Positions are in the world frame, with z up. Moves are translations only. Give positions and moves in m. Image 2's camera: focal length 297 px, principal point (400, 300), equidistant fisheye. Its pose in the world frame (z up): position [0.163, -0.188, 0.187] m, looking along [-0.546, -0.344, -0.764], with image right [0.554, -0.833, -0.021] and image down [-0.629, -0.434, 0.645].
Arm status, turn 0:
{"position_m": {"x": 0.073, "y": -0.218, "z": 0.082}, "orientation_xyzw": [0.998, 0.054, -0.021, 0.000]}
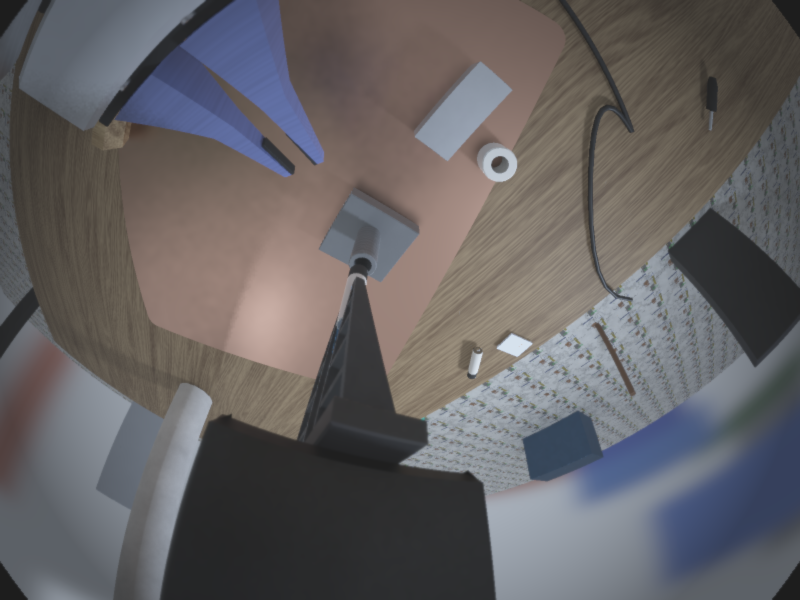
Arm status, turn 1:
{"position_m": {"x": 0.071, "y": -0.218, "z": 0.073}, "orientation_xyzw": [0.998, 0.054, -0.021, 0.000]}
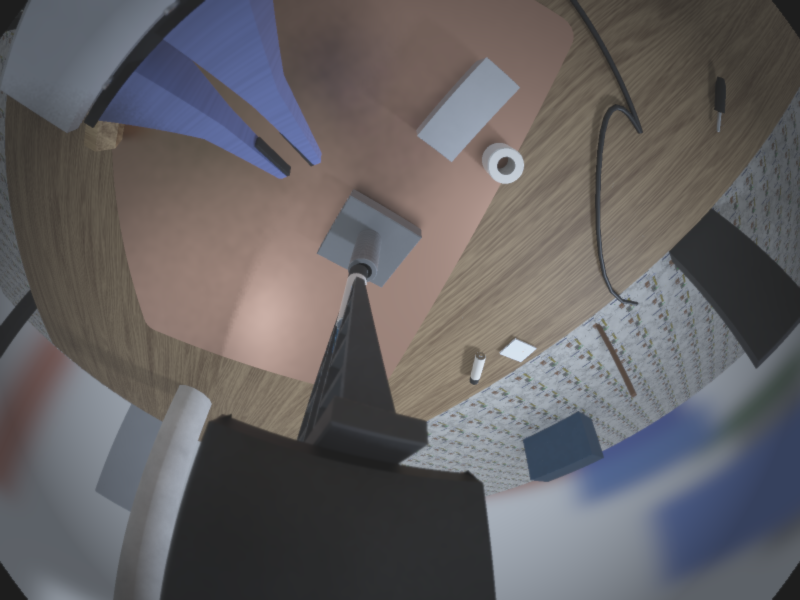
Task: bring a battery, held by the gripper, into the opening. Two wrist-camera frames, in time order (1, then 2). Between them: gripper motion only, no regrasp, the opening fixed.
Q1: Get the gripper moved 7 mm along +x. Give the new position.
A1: {"x": 0.078, "y": -0.218, "z": 0.073}
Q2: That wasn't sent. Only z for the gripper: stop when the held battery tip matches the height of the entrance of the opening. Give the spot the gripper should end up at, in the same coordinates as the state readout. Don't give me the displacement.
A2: {"x": 0.071, "y": -0.218, "z": 0.071}
